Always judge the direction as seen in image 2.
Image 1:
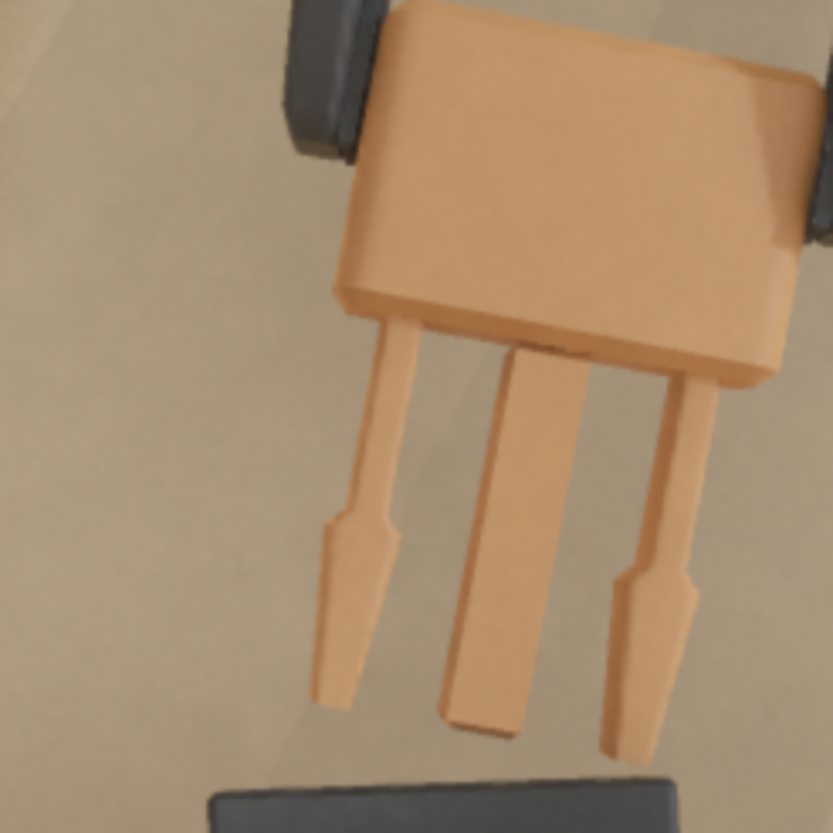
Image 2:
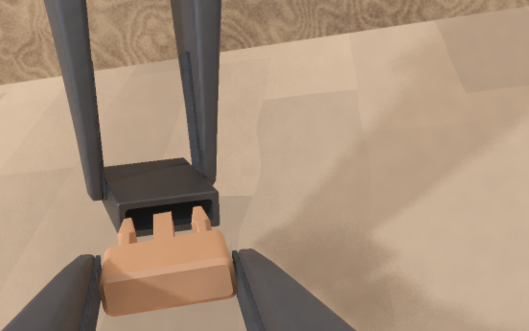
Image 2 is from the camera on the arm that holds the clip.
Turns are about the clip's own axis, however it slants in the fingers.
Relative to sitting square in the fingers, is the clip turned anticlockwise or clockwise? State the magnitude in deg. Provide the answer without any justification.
8 degrees anticlockwise
